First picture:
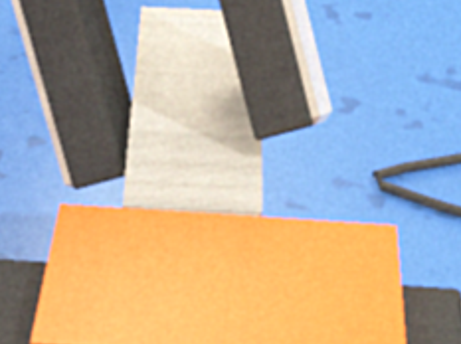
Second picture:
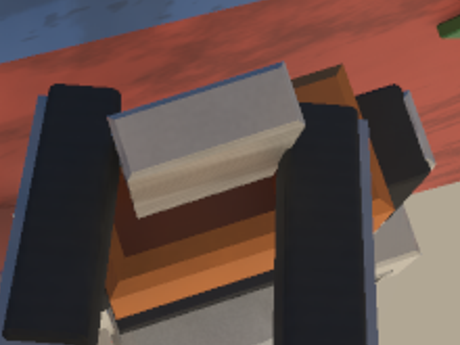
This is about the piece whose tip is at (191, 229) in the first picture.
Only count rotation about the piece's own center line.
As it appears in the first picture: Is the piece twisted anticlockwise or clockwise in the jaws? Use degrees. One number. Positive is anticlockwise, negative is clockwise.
-22
